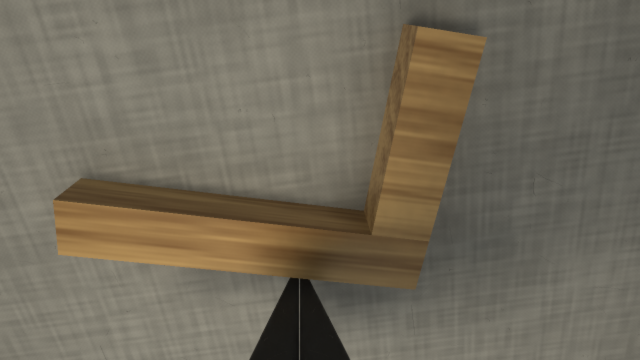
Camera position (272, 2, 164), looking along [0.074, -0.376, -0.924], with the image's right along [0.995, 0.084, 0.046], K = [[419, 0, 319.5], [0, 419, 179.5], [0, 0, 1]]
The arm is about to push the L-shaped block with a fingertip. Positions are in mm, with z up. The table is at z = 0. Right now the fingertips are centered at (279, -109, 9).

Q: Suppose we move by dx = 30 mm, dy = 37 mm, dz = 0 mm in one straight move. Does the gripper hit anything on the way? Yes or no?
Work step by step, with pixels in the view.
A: Path of the gripper's tip: (299, 279) to (377, 208)
Height above the table: 9 mm to 9 mm
After 6 mm, a finger hits the L-shaped block at (322, 280).
Answer: Yes
